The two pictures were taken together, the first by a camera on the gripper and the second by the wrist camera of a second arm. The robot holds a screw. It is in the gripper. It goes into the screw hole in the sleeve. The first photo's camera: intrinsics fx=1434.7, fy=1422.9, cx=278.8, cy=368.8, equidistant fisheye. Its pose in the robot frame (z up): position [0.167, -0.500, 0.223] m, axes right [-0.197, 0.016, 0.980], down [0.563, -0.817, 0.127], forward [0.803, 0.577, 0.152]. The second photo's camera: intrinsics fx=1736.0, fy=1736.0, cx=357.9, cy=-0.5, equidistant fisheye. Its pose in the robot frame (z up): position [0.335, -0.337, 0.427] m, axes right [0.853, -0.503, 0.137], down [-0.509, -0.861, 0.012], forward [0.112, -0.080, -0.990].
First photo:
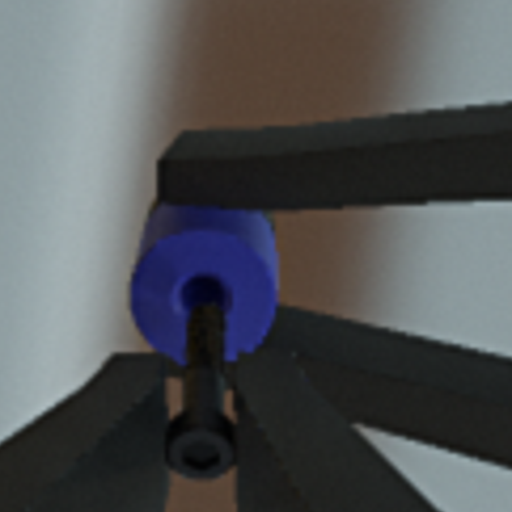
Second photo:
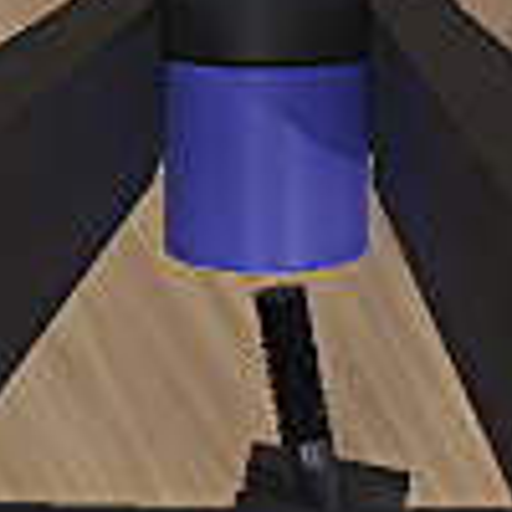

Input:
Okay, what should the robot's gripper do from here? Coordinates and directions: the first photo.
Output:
Swing the screw's back end 10 deg toward the viewer, pivoting on its tip. Move the screw 0.1 cm to the left and 0.1 cm toward the viewer. Then slide it straight in.
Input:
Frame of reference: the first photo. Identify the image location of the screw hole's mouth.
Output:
(202, 298)
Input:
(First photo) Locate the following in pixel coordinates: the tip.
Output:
(207, 318)
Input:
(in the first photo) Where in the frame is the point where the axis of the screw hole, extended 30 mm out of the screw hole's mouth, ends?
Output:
(192, 383)
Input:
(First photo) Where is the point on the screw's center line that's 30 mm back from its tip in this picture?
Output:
(201, 442)
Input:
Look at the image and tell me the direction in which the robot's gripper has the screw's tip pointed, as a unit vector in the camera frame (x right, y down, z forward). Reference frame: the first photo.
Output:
[-0.01, -0.56, 0.83]
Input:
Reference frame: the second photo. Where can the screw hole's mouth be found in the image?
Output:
(266, 249)
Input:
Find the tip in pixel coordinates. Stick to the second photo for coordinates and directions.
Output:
(279, 290)
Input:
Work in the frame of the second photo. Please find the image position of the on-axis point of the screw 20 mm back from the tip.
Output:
(310, 462)
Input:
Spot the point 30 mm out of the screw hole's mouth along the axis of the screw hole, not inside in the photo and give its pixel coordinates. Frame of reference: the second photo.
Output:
(267, 508)
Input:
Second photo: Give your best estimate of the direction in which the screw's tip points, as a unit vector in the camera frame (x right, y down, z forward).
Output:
[-0.16, -0.98, -0.08]
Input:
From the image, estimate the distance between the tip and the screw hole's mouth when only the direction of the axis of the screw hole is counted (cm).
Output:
0.4 cm
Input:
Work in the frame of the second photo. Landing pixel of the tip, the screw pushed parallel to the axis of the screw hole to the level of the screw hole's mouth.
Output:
(279, 251)
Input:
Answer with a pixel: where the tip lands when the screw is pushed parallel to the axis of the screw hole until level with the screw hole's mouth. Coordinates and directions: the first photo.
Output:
(208, 308)
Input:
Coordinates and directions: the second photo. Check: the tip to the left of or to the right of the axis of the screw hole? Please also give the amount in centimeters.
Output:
Right, 0.1 cm
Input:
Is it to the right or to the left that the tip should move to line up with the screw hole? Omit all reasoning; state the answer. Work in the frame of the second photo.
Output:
Left
